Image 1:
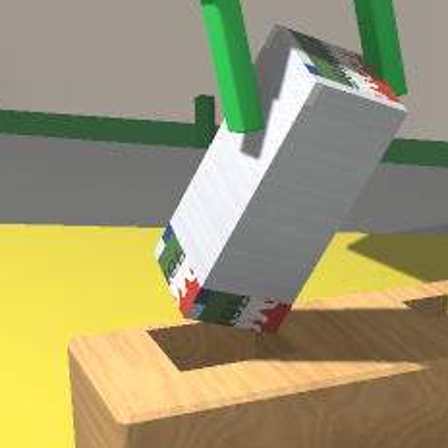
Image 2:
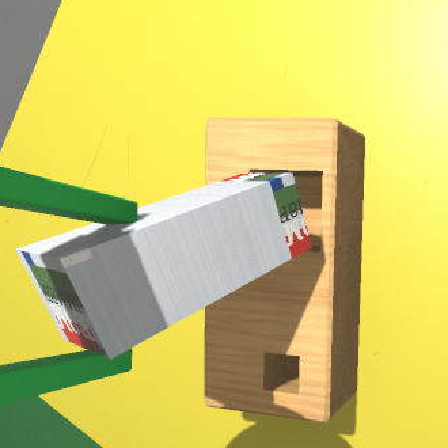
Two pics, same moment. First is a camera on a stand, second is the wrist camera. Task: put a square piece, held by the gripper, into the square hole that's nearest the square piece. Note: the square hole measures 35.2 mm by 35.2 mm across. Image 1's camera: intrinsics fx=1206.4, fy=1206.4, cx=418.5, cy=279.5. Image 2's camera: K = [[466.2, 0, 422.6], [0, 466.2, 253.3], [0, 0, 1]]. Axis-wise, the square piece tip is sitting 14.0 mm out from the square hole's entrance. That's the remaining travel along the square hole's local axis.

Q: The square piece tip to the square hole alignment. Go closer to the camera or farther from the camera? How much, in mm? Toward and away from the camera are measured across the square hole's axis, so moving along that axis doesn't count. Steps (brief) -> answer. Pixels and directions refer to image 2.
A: Image 2: leading end at (276, 209), square hole at (284, 210)
Image 1: leading end at (214, 292), square hole at (220, 341)
Let g be the gap along the axis, d the offset away from image 2's camera, and s the offset downward in image 2
s ≈ 0.1 mm
In image 2 it looks 3.2 mm out along the axis: 0.48 g + 0.88 d = 3.2
In image 1 it looks 14.4 mm out along the axis: 0.93 g - 0.35 d + 0.11 s = 14.4
Solving: g = 14.0 mm, d = -4.0 mm
Final answer: 4.0 mm farther
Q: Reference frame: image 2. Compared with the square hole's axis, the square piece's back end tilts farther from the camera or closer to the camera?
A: farther
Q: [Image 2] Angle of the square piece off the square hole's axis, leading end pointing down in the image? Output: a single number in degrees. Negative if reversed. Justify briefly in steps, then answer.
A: Leading end at (276, 209)
50 mm back along its center line: (161, 260)
If it were straight, that would be at (192, 205)
The difference has a component of 57.9 px down in the image
At about 3.13 px/mm, that's 57.9 / 3.13 = 18.5 mm
Its back end leans asin(18.5 / 50) = 22° that way, so its leading end points up in the image
Final answer: -22
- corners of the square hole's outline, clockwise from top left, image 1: (145, 330), (255, 313), (297, 352), (180, 372)
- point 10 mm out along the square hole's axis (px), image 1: (218, 309)
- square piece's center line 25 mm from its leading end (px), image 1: (251, 226)
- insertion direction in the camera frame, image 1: [-0.02, 0.95, 0.32]
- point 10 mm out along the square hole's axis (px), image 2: (272, 209)
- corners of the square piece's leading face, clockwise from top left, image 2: (241, 173), (292, 172), (312, 247), (262, 241)
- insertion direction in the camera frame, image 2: [0.21, -0.07, 0.98]
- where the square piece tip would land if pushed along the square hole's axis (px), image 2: (292, 210)
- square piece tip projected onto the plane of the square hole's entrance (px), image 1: (216, 336)
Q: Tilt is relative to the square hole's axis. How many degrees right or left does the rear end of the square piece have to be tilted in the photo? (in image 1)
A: 27° left.
